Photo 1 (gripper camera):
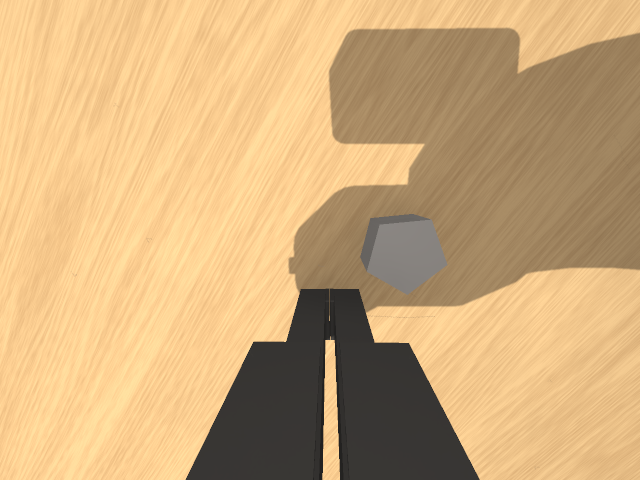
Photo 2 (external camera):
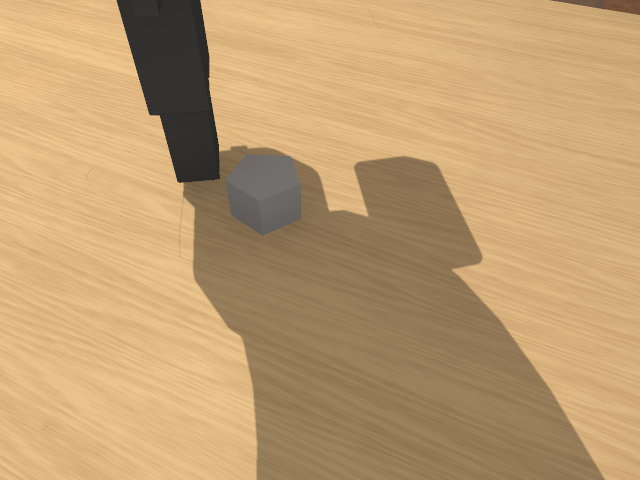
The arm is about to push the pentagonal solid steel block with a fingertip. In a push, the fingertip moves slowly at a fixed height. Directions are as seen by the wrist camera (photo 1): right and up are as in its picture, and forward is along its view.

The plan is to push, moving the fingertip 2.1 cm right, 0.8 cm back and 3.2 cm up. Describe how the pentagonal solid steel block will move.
It slides, and turns clockwise by about 25° (seen from above).

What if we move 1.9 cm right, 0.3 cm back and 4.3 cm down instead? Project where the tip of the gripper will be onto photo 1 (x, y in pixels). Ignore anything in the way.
(363, 386)

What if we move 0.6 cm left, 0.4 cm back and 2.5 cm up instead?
(318, 262)
